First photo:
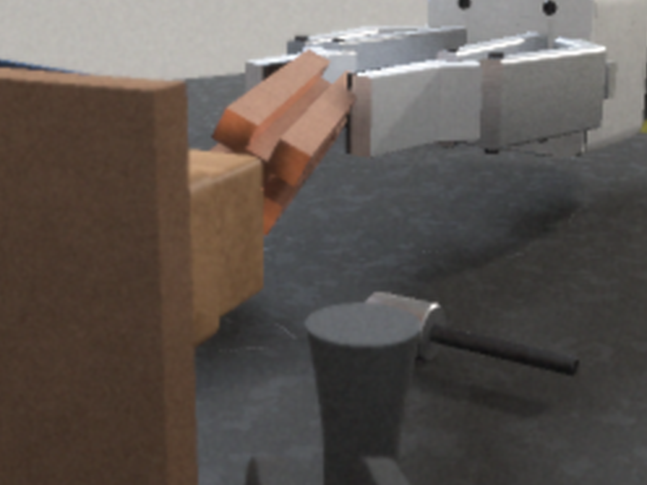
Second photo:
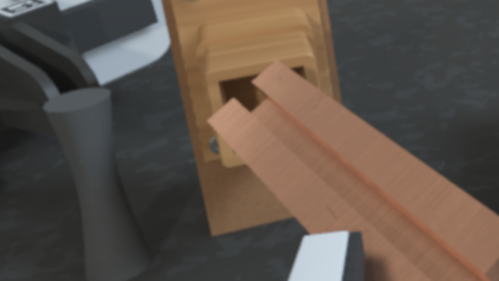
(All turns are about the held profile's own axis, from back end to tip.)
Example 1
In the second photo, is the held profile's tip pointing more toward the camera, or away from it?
Away

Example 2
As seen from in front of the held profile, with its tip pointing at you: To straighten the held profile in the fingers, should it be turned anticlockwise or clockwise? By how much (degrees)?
29° anticlockwise
